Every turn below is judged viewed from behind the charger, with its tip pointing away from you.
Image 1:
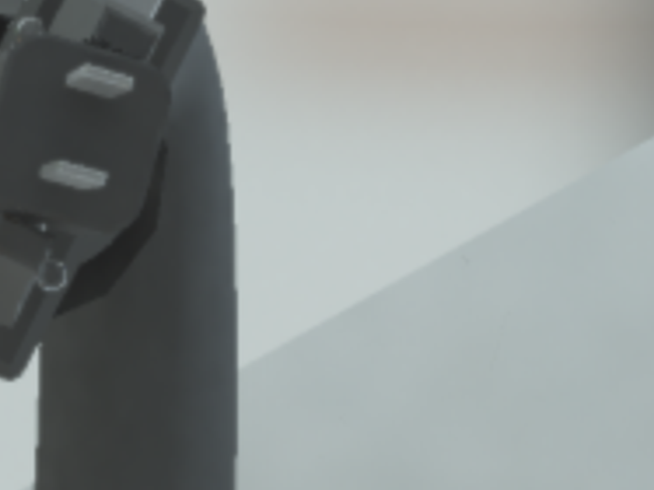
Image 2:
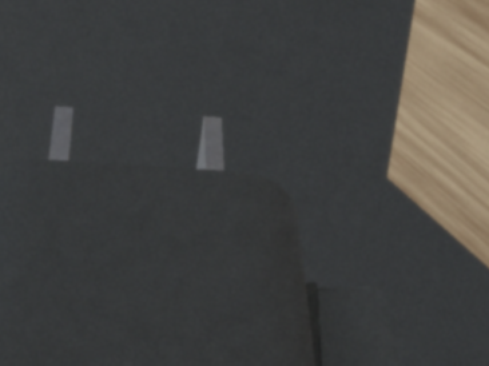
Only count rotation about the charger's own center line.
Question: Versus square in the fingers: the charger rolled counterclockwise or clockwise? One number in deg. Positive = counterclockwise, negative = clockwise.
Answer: -11.1

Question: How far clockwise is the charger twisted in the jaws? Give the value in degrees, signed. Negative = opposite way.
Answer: 11.1
